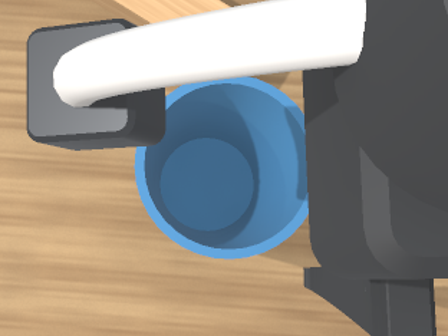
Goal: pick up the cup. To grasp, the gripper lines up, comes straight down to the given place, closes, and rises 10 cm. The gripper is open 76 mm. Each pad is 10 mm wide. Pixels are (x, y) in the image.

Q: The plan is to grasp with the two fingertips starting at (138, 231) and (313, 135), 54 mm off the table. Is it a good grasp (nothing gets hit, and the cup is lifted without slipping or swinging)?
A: Yes
